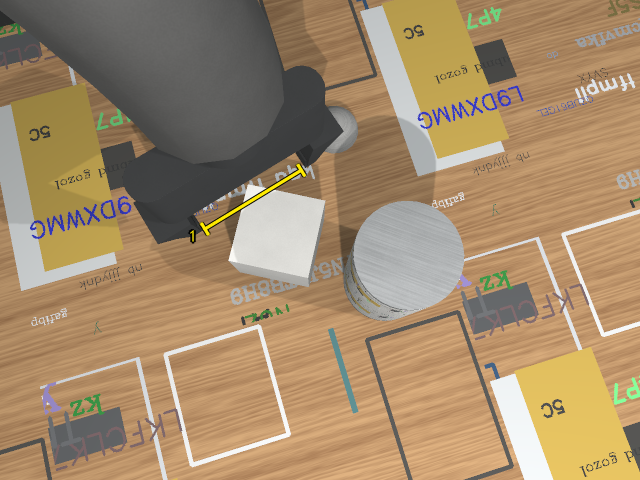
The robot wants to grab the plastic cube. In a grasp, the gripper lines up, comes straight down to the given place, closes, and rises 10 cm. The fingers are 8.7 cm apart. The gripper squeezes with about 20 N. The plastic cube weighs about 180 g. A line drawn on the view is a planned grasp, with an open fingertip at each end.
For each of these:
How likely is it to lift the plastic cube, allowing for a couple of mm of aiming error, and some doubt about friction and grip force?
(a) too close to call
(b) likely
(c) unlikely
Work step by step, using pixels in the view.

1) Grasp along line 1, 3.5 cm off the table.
Open fingertips: (204, 229) and (301, 170)
Way in: clear.
The fingers overlap it by 2.3 cm from their tips.
They meet a corner or a slope.
That's too steep for friction to hold.
Answer: c
